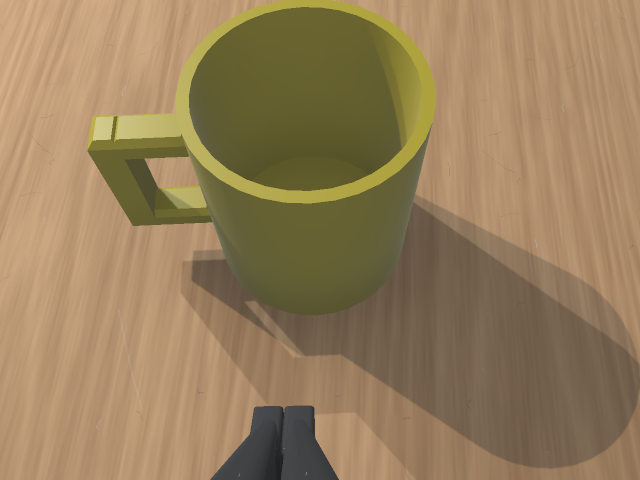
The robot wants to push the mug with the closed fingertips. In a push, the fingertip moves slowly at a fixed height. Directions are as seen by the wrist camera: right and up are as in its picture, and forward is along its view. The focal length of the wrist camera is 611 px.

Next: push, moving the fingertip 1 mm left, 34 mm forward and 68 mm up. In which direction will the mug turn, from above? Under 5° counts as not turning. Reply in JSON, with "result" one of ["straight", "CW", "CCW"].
{"result": "straight"}

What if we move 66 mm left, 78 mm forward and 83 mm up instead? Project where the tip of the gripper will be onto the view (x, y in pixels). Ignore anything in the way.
(117, 132)
